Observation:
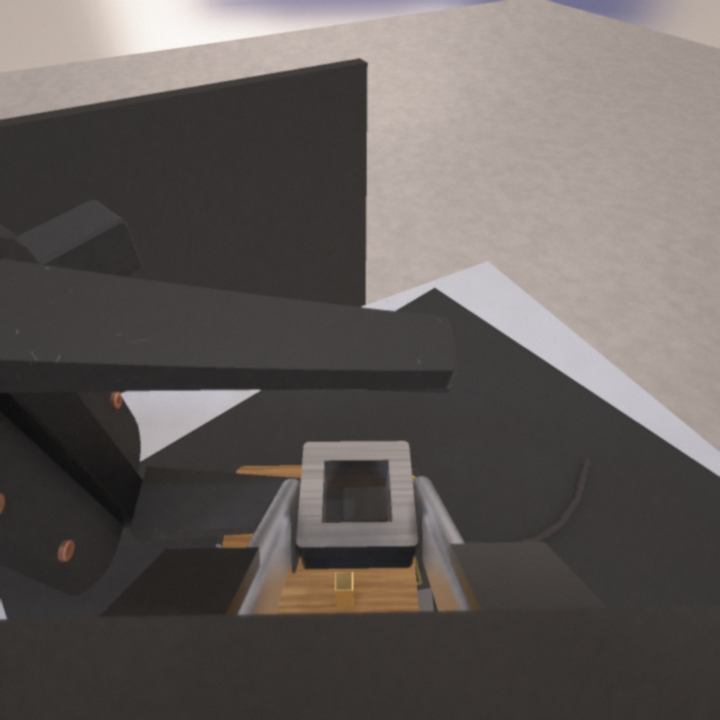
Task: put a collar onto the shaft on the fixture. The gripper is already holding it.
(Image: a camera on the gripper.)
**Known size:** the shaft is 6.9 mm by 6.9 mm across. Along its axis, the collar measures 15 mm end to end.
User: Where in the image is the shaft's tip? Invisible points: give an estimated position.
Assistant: (343, 581)
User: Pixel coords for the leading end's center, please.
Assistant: (356, 515)
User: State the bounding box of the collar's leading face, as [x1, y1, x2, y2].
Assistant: [301, 469, 413, 570]
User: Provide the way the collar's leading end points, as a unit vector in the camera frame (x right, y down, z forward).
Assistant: [-0.01, 0.68, 0.74]
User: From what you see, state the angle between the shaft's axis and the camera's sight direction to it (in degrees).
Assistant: 18 degrees
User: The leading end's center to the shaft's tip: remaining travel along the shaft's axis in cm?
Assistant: 6.4 cm
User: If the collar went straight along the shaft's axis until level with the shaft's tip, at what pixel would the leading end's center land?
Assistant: (358, 590)
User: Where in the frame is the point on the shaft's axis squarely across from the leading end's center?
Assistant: (337, 504)
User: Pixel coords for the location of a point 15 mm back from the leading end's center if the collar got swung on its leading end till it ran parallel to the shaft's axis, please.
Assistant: (356, 490)
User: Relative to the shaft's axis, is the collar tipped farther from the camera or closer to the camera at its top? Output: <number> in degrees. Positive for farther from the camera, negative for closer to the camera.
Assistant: 0
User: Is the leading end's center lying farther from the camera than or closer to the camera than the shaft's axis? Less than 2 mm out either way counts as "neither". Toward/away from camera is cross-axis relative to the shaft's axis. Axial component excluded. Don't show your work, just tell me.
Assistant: closer
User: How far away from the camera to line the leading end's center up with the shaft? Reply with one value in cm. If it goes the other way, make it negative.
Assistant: 0.4
